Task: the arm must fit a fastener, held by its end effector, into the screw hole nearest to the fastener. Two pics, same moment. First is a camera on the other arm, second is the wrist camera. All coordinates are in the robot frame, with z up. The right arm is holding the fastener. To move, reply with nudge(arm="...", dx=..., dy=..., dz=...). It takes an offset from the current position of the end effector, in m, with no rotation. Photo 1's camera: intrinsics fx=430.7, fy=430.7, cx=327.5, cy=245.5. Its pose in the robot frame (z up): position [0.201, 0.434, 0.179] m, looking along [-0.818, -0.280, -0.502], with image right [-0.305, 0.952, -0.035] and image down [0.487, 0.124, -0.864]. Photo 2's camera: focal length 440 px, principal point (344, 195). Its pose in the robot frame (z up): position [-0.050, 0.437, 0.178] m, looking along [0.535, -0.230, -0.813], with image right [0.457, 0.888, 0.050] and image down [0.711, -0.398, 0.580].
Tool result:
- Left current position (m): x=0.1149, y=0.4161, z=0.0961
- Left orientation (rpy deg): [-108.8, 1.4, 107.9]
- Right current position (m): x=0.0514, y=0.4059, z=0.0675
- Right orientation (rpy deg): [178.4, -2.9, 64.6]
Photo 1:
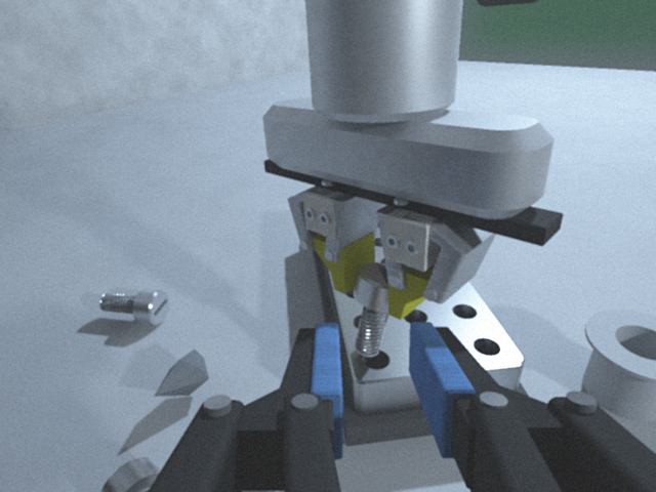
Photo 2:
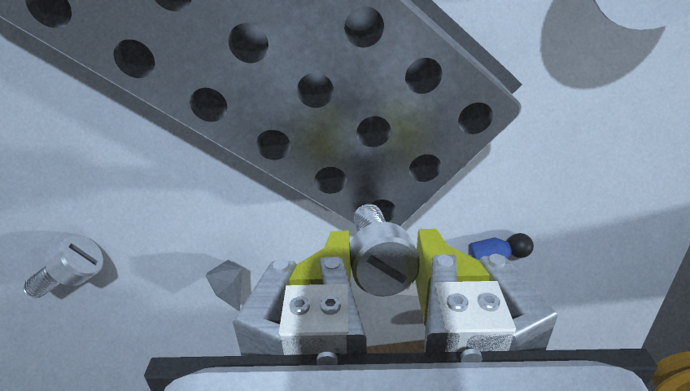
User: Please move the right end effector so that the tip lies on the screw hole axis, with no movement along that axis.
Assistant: nudge(arm="right", dx=0.0025, dy=0.0052, dz=0.0000)
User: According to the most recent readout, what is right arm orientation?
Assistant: [178.4, -2.9, 64.6]
